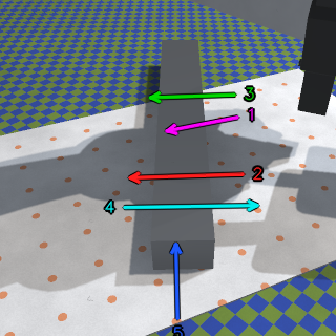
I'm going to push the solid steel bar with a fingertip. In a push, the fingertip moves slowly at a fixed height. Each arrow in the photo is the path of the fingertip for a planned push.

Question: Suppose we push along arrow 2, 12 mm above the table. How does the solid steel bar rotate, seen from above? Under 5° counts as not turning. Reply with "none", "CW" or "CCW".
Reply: CW
